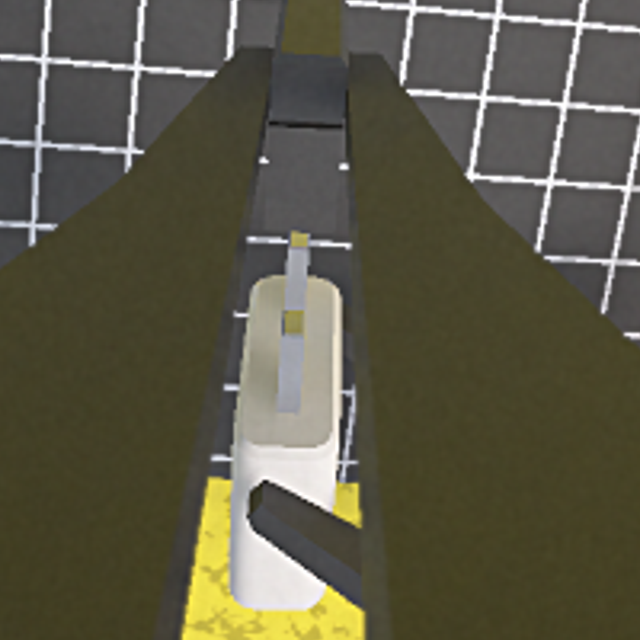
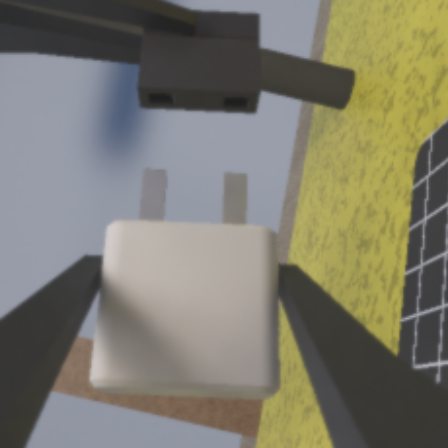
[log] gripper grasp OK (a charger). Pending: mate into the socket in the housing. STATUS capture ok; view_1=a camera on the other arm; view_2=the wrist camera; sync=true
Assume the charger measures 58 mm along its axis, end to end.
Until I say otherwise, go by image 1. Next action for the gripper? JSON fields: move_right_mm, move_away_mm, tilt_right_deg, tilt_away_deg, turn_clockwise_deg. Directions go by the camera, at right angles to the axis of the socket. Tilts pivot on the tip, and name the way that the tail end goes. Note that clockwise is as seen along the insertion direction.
{"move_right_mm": 0.0, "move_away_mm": 0.0, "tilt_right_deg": 0, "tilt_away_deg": 0, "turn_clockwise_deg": 0}

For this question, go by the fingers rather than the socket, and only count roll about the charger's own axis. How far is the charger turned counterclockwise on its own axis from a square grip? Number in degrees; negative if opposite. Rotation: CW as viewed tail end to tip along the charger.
0
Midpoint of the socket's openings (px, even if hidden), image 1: (303, 165)
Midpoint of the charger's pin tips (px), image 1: (296, 277)
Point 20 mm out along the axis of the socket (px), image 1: (297, 259)
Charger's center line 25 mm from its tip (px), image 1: (290, 381)
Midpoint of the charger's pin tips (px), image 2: (195, 173)
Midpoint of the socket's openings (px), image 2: (198, 100)
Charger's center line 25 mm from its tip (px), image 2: (191, 259)
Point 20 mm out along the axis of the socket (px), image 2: (195, 161)
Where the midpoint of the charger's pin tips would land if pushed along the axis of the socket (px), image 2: (198, 100)
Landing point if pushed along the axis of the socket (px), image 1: (303, 165)
